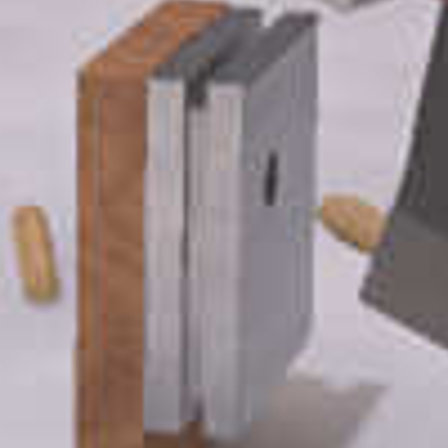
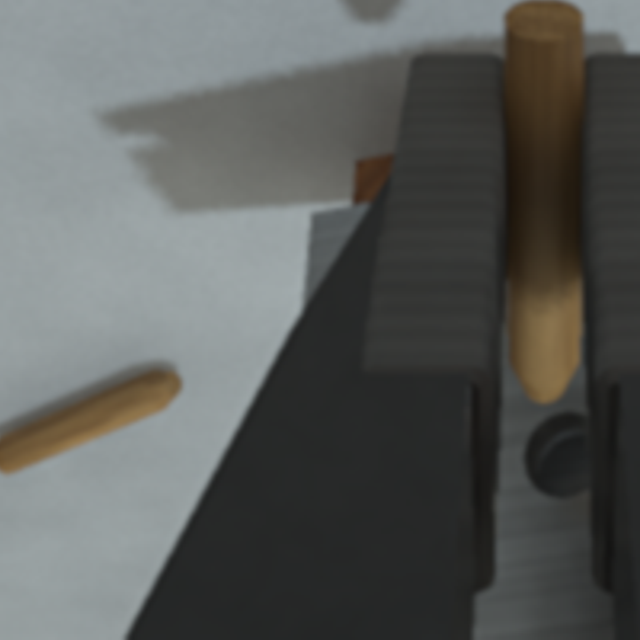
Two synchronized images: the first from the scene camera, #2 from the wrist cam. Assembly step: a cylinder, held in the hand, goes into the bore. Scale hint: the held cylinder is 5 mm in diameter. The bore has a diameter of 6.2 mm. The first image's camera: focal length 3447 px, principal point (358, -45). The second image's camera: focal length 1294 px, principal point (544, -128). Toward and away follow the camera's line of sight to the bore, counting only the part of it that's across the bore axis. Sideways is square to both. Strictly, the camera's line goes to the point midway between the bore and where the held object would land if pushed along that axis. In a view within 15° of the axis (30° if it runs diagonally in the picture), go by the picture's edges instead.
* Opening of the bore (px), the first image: (271, 179)
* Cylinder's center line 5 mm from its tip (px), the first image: (363, 227)
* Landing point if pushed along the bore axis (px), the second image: (564, 421)
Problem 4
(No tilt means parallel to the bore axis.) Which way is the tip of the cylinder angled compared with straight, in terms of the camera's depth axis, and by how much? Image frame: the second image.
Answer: Toward the camera, 10.0°
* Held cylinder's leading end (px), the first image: (324, 206)
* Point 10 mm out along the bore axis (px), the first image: (362, 187)
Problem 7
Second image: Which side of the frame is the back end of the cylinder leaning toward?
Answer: Right
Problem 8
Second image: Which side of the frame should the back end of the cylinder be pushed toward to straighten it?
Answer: Left
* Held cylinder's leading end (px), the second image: (543, 386)
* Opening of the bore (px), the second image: (564, 454)
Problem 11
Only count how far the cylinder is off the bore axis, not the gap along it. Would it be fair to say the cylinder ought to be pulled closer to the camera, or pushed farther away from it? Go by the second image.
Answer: pulled
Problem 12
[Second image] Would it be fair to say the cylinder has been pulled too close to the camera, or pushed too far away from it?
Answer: pushed
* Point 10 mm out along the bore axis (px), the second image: (528, 394)
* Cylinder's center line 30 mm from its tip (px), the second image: (543, 24)
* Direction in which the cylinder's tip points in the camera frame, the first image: [-0.83, -0.42, 0.36]
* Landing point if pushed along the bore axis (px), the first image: (270, 201)
